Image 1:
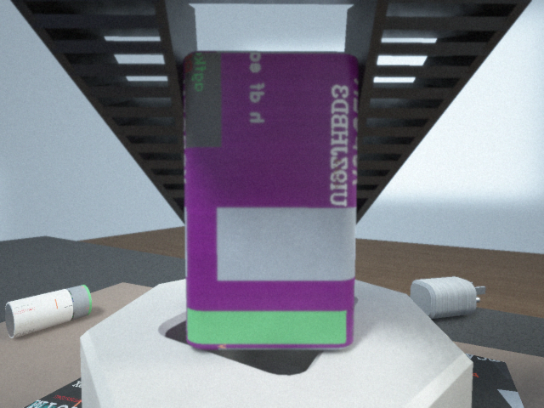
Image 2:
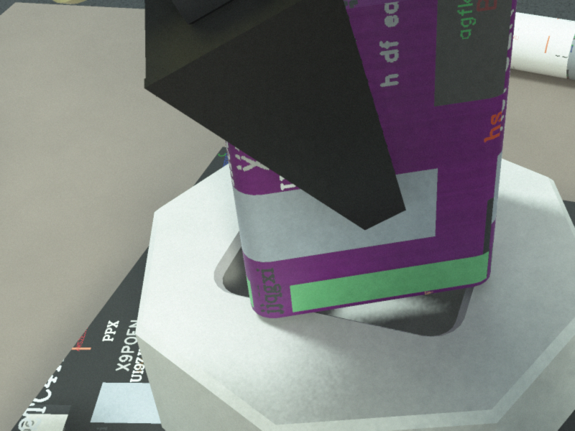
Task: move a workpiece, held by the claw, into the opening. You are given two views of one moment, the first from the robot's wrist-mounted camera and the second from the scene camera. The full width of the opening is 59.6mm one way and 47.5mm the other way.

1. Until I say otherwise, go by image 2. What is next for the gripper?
Twist the workpiece 29.1° clockwise, as seen from its top. Then push it straight in.
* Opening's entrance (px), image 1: [269, 310]
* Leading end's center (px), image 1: [270, 307]
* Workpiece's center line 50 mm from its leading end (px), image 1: [270, 167]
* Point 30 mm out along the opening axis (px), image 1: [270, 227]
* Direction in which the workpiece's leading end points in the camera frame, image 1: [0.00, 1.00, 0.05]
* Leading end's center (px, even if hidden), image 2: [356, 241]
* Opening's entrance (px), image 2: [355, 245]
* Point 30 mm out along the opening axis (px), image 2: [351, 149]
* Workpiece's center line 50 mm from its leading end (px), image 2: [349, 70]
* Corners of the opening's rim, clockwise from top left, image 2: [282, 174], [489, 208], [450, 335], [213, 284]
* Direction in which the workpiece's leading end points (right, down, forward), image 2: [0.08, 0.77, 0.63]
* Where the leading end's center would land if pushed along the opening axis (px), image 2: [356, 245]
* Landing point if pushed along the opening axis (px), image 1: [270, 310]
